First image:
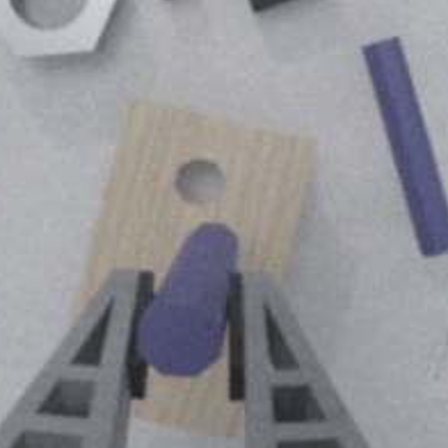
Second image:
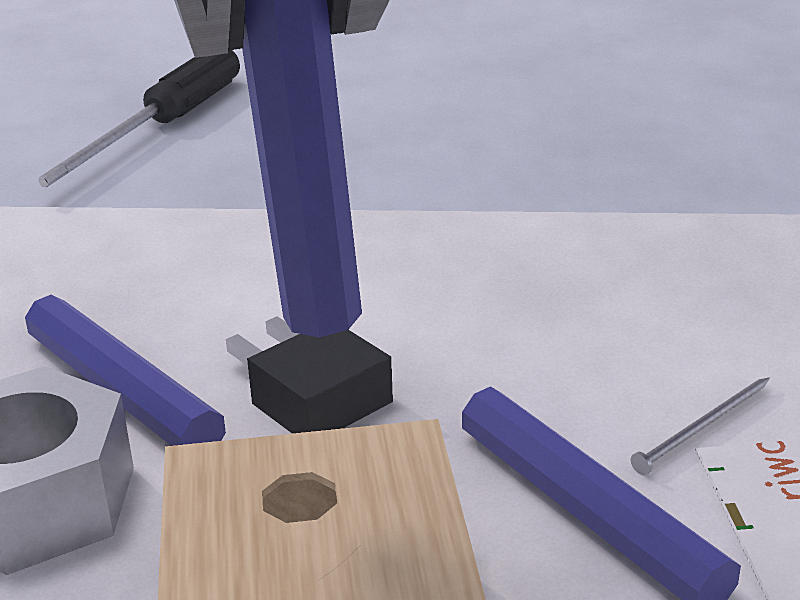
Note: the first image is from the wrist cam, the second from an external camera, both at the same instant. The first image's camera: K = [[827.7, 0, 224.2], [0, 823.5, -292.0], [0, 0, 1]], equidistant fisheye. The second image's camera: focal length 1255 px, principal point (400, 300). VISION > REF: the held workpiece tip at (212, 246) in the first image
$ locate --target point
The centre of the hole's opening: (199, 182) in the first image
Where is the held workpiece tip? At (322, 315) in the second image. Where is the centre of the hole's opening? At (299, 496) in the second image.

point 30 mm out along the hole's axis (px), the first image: (196, 199)
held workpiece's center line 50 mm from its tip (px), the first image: (192, 305)
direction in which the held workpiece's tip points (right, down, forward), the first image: [0.05, 0.43, 0.90]
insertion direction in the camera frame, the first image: [0.00, 0.42, 0.91]
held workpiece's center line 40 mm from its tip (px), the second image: (290, 74)
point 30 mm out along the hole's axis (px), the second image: (286, 357)
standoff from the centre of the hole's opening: 42.6 mm
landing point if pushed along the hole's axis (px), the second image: (337, 523)
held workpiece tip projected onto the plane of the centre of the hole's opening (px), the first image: (214, 214)

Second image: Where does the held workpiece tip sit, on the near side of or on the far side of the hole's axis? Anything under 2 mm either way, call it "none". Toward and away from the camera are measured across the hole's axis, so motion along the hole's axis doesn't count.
near side

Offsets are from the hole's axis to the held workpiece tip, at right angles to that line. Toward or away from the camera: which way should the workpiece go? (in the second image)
Away from the camera

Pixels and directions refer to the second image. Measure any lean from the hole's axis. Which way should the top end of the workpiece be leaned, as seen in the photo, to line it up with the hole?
Right

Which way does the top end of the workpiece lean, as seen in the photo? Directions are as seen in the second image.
Left

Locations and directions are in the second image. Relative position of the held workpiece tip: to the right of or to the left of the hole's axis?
right

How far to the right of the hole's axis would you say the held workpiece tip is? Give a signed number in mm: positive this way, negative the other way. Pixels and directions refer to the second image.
+6.2
